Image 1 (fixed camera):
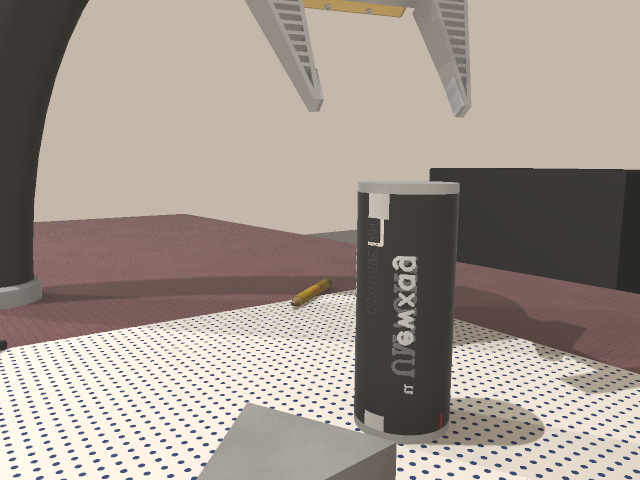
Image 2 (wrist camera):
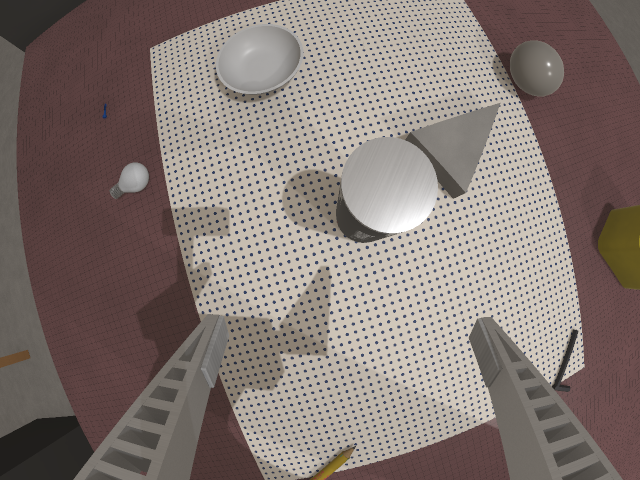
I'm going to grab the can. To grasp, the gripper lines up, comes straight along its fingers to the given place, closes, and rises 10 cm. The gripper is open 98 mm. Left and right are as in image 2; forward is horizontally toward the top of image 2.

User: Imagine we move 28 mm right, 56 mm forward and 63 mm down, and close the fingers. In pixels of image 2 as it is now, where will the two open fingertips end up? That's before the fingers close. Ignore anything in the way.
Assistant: (307, 206) and (468, 212)

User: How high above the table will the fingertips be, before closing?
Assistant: 116 mm

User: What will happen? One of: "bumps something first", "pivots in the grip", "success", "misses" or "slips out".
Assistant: success

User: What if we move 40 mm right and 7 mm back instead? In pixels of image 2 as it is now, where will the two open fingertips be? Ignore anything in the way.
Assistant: (330, 347) and (546, 334)

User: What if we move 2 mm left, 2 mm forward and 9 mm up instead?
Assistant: (215, 325) and (478, 327)

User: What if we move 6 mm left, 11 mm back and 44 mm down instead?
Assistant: (242, 327) and (426, 330)

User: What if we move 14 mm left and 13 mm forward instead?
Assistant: (193, 291) and (442, 297)

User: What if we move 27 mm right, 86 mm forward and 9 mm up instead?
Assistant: (294, 100) and (527, 120)

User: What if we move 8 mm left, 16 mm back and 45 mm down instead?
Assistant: (240, 336) and (422, 340)

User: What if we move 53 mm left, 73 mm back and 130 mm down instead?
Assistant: (218, 372) and (334, 380)

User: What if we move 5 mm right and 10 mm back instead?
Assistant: (240, 350) and (481, 349)
